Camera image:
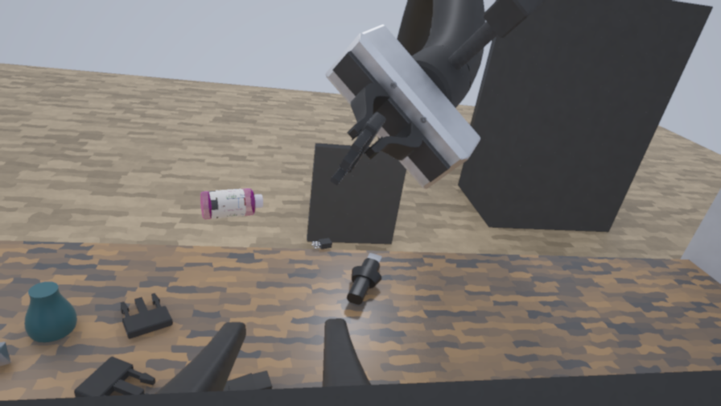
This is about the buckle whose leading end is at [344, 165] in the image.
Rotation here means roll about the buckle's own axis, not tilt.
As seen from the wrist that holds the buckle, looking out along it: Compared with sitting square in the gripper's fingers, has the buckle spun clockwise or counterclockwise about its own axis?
clockwise
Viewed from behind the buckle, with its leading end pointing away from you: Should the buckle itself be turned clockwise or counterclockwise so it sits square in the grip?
counterclockwise
